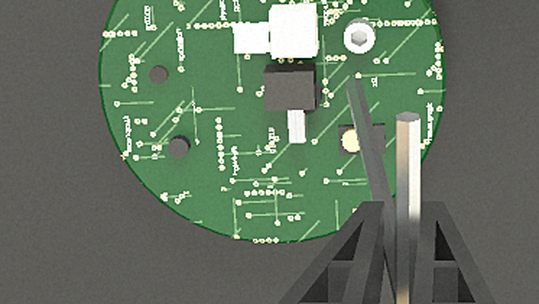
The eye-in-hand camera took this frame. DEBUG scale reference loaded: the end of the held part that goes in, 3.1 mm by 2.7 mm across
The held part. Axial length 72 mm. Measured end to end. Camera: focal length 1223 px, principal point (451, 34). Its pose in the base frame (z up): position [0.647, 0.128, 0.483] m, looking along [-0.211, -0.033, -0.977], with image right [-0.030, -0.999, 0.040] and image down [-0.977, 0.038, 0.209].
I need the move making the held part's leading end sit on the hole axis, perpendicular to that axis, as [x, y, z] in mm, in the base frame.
[1.5, 0.0, 0.0]

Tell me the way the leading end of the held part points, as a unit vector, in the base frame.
[0.14, 0.12, -0.98]

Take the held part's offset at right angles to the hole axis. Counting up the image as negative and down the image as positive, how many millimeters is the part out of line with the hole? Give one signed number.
+1.5 mm

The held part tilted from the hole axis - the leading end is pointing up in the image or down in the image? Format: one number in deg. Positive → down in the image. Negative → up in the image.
-8.0

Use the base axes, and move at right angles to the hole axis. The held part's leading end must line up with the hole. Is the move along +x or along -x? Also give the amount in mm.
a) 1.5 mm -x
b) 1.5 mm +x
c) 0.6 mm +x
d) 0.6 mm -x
b

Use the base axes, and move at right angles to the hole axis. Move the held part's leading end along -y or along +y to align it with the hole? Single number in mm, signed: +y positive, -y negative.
0.0

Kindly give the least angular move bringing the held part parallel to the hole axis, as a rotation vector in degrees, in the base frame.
[-7, 8, 0]

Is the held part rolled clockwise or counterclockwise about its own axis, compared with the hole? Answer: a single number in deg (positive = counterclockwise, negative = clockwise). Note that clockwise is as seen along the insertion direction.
-1.8

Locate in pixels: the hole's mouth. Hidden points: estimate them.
(359, 38)

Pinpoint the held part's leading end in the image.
(353, 84)

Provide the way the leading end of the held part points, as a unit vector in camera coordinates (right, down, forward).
[-0.17, -0.34, 0.93]

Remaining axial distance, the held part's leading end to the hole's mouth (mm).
Hard to tell from nearly end-on: roughly 22 to 47 mm. A look from the side would settle it.

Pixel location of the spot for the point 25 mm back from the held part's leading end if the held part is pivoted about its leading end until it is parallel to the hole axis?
(347, 124)

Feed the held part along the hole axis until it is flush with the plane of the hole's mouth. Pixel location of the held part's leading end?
(359, 45)

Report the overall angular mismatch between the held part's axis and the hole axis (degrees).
10.9
